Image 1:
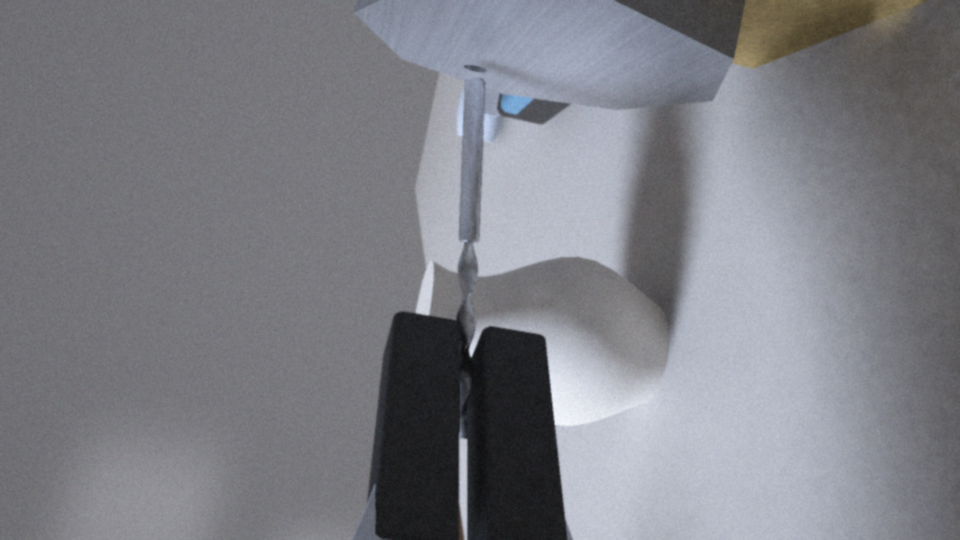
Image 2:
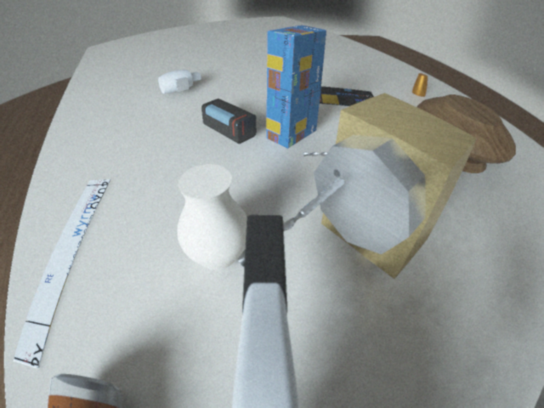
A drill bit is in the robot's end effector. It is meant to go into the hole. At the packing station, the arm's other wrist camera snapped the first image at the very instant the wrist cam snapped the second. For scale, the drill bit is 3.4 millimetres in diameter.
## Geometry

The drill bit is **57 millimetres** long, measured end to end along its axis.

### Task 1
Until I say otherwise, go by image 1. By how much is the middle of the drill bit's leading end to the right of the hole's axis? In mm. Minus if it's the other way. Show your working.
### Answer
Leading end at [475, 79], hole at [475, 68]
Gap along the axis ≈ 2.9 mm
Pushed straight in, it lands at [478, 61]
Its miss has a component of 1.7 px to the right
Scale that way ≈ 6.21 px/mm
Offset = 1.7 / 6.21 = 0.3 mm
Final answer: 0.3
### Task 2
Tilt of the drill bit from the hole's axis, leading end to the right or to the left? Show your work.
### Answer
Leading end at [475, 79]
50 mm back along its center line: [463, 393]
If it were straight, that would be at [417, 389]
The difference has a component of 46.0 px to the right
At about 6.23 px/mm, that's 46.0 / 6.23 = 7.4 mm
Its tail end leans asin(7.4 / 50) = 9° that way, so its leading end points to the left
Final answer: left
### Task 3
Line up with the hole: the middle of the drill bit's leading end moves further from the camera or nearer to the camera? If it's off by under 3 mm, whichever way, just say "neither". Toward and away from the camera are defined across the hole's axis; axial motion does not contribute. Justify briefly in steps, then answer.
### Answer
Image 1: leading end at [475, 79], hole at [475, 68]
Image 2: leading end at [341, 180], hole at [336, 173]
Let g be the gap along the axis, d the offset away from image 1's camera, and s the offset to the right in image 1
s ≈ 0.3 mm
In image 1 it looks 1.6 mm out along the axis: 0.97 g + 0.24 d = 1.6
In image 2 it looks 3.8 mm across the axis (down is positive): -0.73 d + 0.69 s = 3.8
Solving: g = 2.9 mm, d = -4.9 mm
Final answer: further
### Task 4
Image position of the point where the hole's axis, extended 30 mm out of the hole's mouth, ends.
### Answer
[441, 247]
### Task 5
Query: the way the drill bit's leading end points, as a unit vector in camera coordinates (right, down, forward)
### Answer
[0.04, -1.00, -0.04]
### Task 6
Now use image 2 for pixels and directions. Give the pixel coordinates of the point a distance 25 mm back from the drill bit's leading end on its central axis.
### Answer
[302, 213]
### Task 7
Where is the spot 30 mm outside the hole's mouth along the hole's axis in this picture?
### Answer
[289, 203]
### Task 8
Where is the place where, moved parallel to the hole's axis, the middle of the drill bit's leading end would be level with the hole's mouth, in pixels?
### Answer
[345, 178]
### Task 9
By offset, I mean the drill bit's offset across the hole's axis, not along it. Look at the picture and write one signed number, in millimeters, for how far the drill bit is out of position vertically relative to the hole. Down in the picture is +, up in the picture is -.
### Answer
+3.8 mm
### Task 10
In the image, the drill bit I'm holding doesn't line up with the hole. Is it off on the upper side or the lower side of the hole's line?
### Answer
lower
